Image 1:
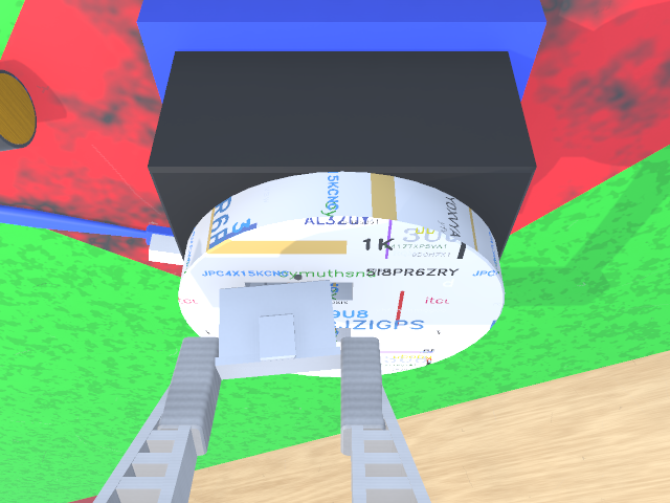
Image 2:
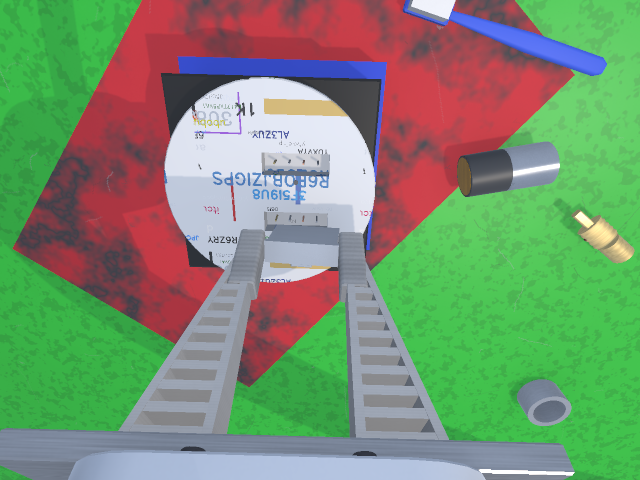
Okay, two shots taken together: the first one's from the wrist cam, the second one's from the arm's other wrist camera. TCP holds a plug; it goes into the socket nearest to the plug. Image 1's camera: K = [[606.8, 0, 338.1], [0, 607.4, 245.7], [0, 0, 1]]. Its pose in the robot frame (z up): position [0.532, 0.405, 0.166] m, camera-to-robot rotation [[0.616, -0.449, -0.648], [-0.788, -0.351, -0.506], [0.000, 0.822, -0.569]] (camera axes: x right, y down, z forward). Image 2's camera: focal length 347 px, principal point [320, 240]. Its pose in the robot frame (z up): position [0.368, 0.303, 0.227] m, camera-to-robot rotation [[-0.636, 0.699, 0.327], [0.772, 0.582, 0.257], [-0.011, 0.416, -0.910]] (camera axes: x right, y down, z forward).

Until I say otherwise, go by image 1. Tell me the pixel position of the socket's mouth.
[299, 291]

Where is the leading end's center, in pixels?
[276, 291]

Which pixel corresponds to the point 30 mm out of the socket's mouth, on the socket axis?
[295, 403]

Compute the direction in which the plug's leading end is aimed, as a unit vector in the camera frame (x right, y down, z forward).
[-0.10, -0.84, 0.53]

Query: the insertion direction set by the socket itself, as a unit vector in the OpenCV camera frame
[0.00, -0.82, 0.57]

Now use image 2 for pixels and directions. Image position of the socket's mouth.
[295, 222]

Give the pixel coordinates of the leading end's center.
[308, 235]

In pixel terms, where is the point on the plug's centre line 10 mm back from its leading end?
[304, 244]

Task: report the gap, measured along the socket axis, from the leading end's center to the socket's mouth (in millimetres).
3

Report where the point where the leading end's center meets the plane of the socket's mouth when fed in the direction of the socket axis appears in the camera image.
[308, 232]

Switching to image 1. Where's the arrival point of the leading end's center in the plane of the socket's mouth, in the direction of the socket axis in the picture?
[276, 282]

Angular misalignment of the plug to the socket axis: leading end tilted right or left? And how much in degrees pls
6° left

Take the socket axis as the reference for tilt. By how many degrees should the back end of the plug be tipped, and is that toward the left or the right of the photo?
6°, toward the left.

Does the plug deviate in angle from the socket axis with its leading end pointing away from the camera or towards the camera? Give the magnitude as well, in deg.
2° towards

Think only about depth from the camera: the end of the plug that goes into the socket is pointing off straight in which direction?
Toward the camera

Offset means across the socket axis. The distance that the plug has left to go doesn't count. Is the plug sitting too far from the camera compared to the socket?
No
